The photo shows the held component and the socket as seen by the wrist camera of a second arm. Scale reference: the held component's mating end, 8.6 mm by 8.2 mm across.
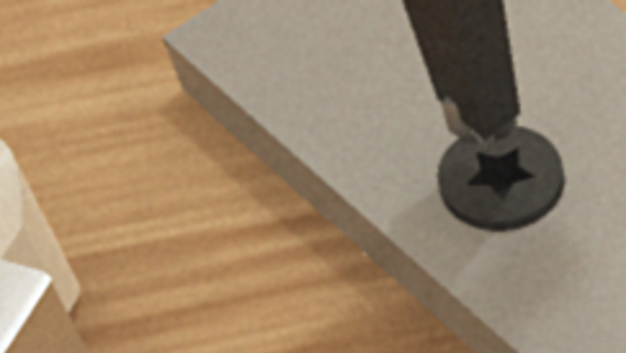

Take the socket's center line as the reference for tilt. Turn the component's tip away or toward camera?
toward

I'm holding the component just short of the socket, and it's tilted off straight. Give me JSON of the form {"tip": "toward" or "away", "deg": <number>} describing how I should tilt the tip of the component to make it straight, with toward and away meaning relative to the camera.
{"tip": "toward", "deg": 3}

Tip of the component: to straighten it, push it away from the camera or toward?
Toward

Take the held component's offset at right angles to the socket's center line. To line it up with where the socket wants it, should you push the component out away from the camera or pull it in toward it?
Pull in

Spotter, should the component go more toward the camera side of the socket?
Yes

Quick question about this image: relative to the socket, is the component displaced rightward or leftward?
It's displaced leftward.

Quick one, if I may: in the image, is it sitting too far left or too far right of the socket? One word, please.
left

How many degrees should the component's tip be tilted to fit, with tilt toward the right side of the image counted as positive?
-2°

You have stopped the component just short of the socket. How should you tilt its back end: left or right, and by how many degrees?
Right, 2°
